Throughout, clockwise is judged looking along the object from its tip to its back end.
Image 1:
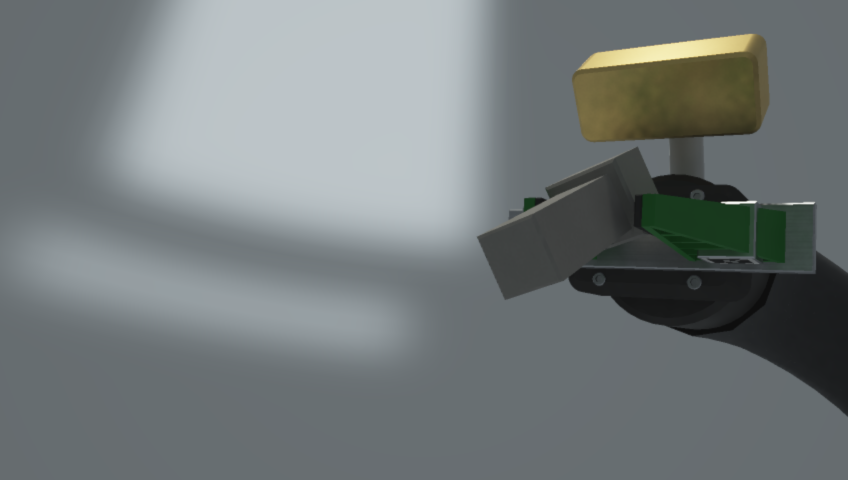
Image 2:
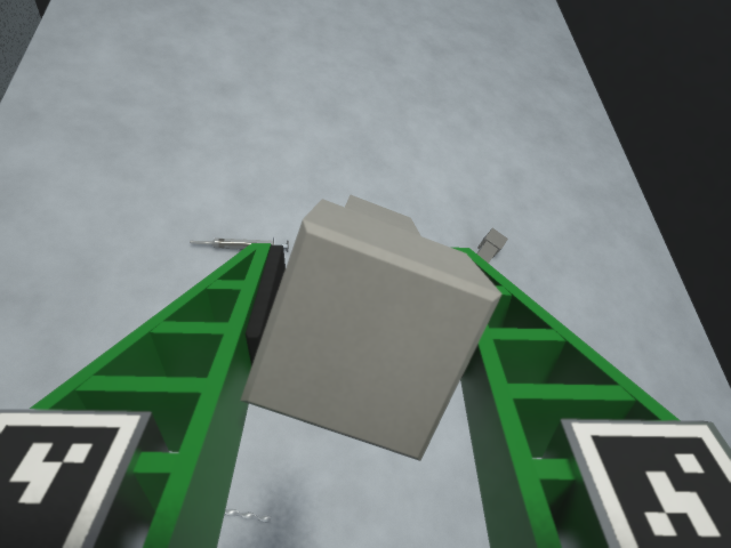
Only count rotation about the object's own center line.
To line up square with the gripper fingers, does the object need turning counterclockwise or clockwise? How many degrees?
19° clockwise
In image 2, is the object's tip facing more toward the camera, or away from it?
Away
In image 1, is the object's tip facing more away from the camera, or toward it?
Toward
